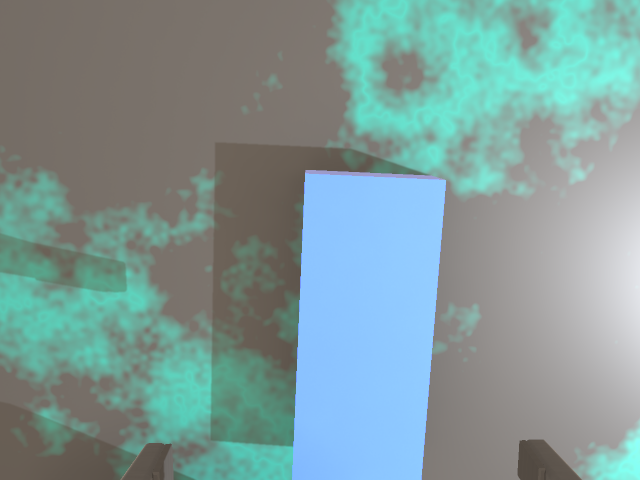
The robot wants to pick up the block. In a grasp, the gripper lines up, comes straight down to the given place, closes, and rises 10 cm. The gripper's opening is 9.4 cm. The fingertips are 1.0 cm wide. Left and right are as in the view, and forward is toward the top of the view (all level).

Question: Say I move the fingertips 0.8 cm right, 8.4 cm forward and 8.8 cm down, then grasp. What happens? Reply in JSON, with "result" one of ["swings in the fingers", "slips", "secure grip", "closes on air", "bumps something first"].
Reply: {"result": "closes on air"}

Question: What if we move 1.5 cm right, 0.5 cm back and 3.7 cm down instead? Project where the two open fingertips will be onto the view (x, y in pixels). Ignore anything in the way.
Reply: (244, 415) and (523, 413)

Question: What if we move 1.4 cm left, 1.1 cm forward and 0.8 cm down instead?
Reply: (128, 409) and (462, 406)
